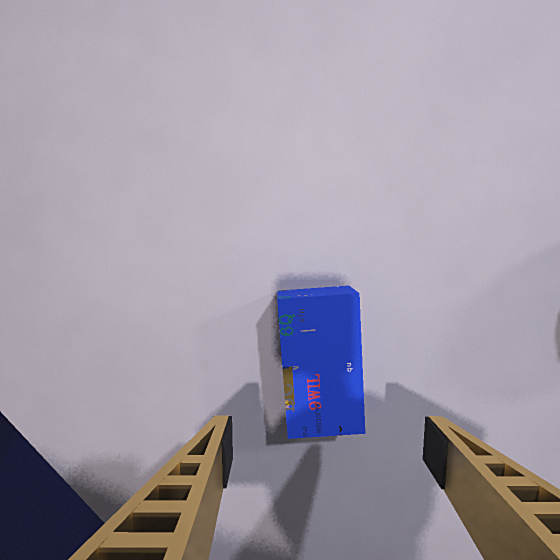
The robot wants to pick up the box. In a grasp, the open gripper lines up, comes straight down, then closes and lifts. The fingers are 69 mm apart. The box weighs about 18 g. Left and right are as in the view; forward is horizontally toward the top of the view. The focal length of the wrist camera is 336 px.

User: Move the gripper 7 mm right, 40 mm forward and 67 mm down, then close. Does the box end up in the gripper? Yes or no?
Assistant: Yes
